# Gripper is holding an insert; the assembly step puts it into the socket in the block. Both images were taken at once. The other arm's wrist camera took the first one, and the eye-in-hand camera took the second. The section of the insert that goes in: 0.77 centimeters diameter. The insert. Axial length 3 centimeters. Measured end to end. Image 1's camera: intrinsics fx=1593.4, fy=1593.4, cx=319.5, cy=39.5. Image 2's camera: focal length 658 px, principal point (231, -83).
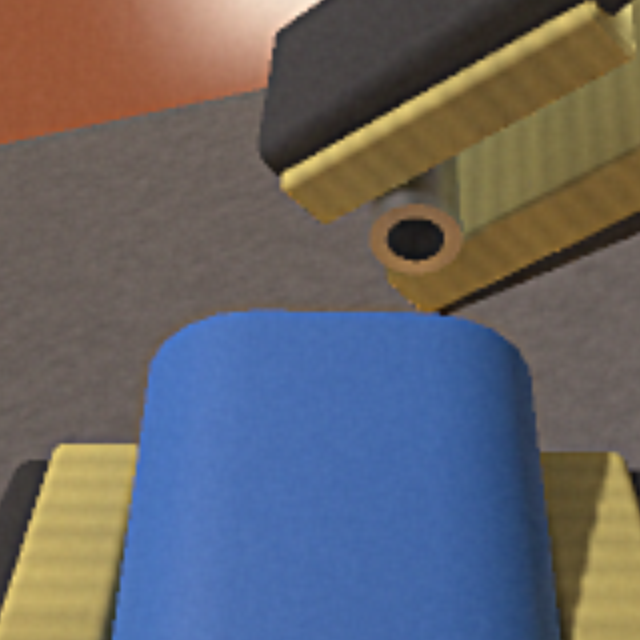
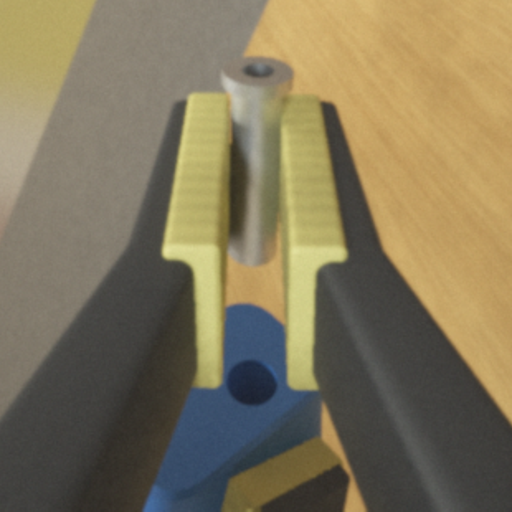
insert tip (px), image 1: (415, 239)
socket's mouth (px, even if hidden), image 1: (394, 534)
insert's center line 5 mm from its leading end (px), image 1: (414, 200)
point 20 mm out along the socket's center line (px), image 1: (390, 323)
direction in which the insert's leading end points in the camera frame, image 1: [-0.04, 0.57, -0.82]
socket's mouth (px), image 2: (252, 381)
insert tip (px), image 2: (252, 248)
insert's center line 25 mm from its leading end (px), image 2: (257, 100)
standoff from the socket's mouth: 28.0 mm
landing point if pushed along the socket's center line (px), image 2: (253, 396)
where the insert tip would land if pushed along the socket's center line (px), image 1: (427, 521)
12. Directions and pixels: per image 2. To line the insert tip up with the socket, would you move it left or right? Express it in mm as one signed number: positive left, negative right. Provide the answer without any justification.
0.2
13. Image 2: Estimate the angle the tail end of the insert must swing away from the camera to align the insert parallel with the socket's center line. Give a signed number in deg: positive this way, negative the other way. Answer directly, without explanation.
0
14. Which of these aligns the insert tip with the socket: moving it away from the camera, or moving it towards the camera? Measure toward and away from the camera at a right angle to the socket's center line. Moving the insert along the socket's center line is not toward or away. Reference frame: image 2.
away
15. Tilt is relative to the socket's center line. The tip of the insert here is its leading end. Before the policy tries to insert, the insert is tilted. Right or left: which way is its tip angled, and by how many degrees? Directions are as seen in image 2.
Left, 2 degrees
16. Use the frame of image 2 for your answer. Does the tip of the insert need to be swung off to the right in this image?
Yes.
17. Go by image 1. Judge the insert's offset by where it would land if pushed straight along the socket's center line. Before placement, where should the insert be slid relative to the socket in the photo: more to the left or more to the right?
It should be slid more to the left.
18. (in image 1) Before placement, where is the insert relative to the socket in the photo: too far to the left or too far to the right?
It's too far to the right.
